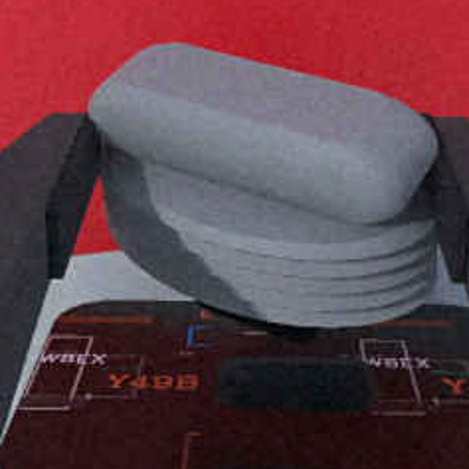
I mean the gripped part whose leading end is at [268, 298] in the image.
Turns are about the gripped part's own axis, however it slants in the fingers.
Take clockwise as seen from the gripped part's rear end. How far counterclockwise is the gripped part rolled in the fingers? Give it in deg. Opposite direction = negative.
-28
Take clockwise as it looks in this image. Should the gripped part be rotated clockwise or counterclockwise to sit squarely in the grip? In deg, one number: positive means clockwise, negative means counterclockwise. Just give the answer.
-28
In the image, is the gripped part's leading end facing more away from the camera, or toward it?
Away
